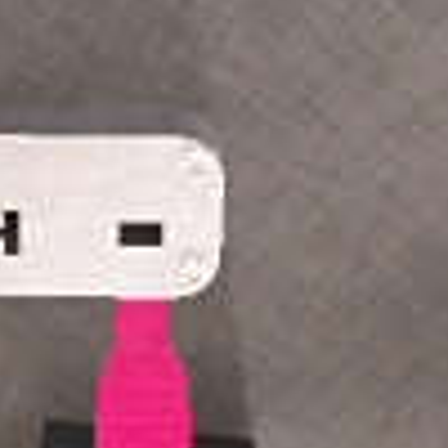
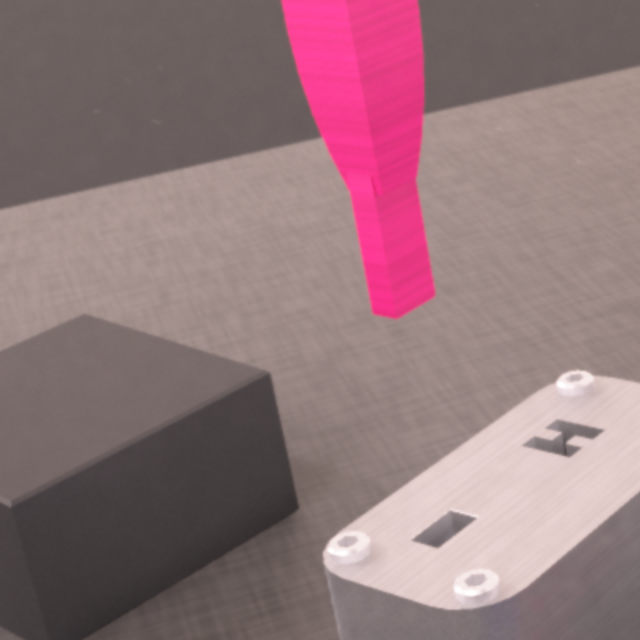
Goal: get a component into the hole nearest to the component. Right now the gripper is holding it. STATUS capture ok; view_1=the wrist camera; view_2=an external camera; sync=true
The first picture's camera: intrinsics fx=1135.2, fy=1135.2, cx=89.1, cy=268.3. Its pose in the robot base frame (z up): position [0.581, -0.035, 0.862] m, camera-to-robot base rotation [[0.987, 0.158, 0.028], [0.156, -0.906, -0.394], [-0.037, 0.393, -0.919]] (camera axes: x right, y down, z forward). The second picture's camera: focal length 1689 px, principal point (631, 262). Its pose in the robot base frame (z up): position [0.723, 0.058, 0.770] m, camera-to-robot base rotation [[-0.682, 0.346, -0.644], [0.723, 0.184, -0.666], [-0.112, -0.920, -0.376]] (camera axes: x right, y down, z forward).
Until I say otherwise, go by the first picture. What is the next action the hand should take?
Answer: It's lined up and straight, so slide it straight in.
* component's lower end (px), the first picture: (141, 308)
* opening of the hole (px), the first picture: (140, 234)
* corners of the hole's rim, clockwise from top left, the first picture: (118, 221), (163, 222), (162, 246), (117, 246)
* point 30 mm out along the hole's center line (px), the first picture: (141, 295)
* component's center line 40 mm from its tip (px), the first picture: (142, 427)
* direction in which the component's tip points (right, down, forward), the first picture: [0.04, -0.39, 0.92]
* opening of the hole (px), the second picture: (444, 528)
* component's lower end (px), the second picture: (404, 305)
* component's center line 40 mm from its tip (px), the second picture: (354, 22)
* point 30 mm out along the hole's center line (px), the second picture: (411, 342)
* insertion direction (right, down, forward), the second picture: [0.11, 0.92, 0.38]
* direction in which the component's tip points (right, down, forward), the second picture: [0.11, 0.92, 0.38]
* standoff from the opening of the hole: 35.5 mm
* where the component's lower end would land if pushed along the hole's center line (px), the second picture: (444, 528)
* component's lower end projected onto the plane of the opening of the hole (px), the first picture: (140, 234)
